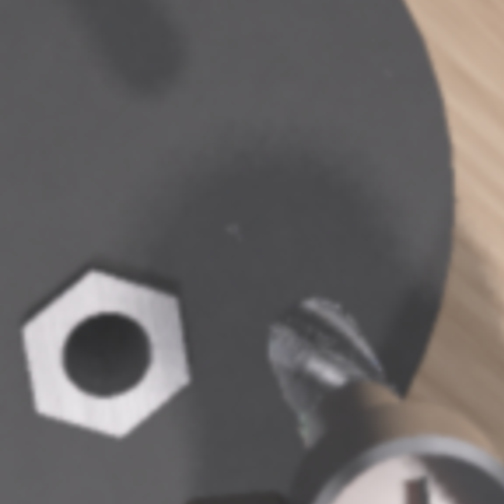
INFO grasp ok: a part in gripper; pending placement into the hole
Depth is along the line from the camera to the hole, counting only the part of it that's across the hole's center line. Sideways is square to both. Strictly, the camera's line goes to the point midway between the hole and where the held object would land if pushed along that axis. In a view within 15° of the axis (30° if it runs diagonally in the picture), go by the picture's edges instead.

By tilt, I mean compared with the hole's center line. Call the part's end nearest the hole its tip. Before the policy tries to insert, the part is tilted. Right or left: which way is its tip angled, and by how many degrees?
Right, 2 degrees
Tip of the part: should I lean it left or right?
Left.
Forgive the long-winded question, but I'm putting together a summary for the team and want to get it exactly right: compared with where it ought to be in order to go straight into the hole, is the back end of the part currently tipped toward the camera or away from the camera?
Toward
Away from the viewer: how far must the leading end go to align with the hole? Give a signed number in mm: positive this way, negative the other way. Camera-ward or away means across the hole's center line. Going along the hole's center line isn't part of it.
5.0
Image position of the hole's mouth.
x=107, y=355
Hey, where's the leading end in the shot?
x=311, y=341
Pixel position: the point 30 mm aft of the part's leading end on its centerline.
x=371, y=457
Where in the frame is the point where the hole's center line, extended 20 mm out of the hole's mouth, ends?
x=125, y=423
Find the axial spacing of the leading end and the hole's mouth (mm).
33.1 mm
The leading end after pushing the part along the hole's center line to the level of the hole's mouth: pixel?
x=252, y=242
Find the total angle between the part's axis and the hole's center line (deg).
3 degrees
